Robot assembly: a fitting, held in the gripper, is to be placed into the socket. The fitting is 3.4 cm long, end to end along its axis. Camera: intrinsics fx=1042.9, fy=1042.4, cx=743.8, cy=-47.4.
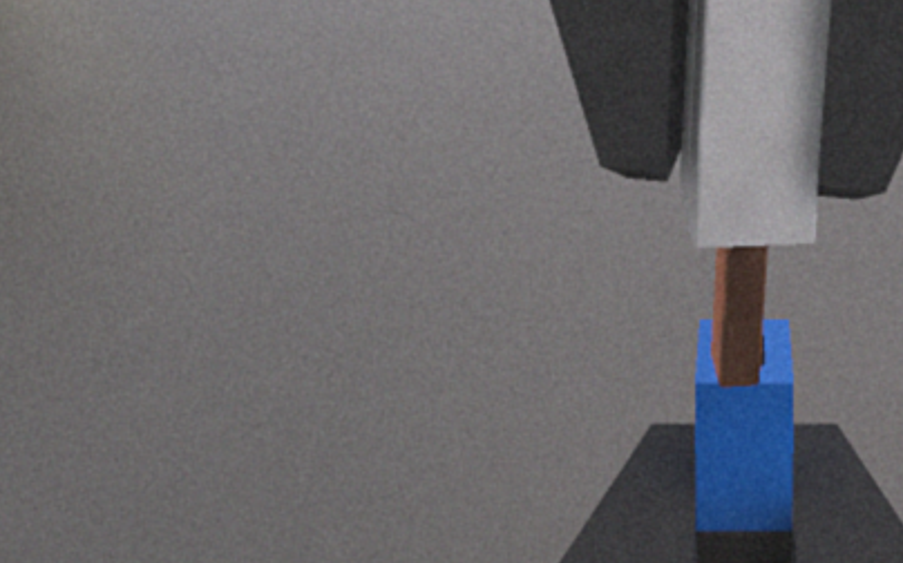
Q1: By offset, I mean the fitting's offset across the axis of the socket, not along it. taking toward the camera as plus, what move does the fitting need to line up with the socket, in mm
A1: -8.1 mm
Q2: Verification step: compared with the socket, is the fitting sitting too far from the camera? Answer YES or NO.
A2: NO
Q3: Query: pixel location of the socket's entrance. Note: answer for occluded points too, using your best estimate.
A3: x=744, y=349
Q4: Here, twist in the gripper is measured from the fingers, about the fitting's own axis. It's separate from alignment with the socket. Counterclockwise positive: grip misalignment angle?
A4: +16°
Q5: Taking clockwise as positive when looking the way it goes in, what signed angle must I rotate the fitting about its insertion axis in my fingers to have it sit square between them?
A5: 16°
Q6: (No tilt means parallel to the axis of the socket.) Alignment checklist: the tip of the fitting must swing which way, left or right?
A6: right
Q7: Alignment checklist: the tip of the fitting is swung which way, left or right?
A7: left
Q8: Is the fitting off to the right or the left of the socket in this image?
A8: The left
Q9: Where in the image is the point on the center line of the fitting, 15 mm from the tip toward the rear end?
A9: x=746, y=162
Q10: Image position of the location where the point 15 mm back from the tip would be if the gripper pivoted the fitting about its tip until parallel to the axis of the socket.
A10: x=734, y=163
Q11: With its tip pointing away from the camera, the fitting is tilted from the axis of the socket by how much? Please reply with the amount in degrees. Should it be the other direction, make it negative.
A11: -1
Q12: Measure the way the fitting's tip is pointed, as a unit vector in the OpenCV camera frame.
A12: [-0.05, 0.98, 0.20]
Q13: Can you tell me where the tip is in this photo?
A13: x=734, y=369
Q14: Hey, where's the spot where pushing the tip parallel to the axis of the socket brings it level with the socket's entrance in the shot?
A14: x=734, y=418
